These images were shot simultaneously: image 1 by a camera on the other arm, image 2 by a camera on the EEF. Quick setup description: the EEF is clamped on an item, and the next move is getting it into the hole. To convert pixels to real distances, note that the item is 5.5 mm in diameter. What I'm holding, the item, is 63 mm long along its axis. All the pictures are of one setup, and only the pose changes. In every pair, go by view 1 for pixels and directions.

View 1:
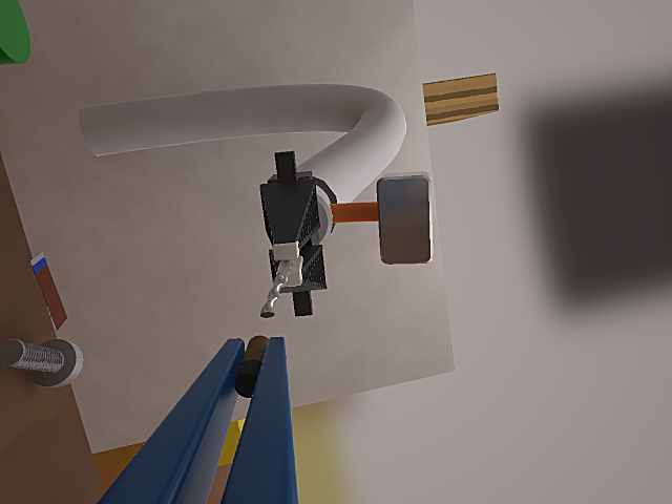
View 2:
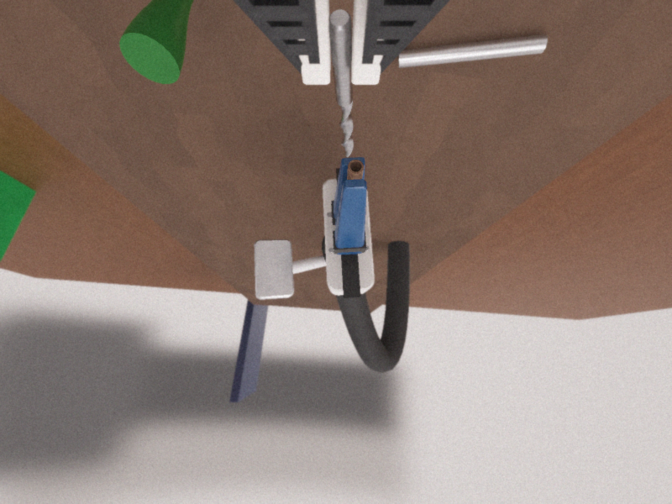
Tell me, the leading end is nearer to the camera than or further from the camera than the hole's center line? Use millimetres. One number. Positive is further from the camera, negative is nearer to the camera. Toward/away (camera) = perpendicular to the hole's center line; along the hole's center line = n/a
-4.7
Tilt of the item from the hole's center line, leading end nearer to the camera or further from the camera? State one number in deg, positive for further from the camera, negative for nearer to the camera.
5
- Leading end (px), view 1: [267, 315]

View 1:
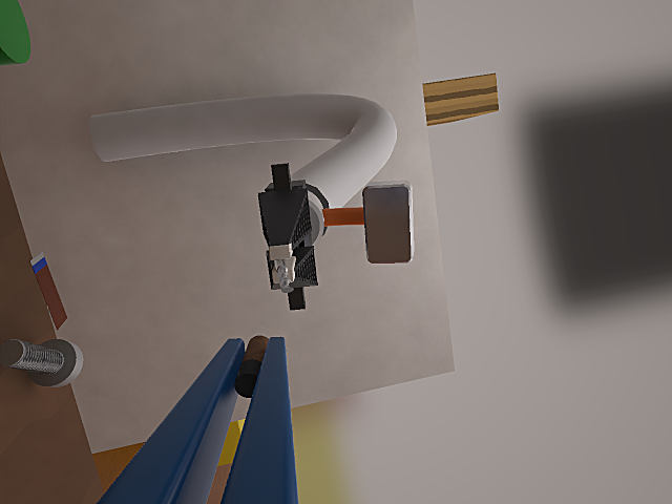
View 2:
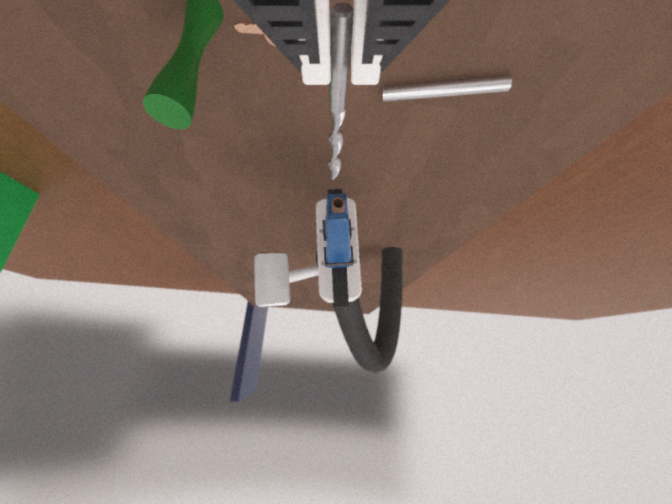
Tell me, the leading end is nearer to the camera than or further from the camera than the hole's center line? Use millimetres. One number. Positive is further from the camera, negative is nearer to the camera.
-3.7
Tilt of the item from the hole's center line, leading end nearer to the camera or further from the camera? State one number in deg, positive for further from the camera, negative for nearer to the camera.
-6
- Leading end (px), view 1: [287, 290]
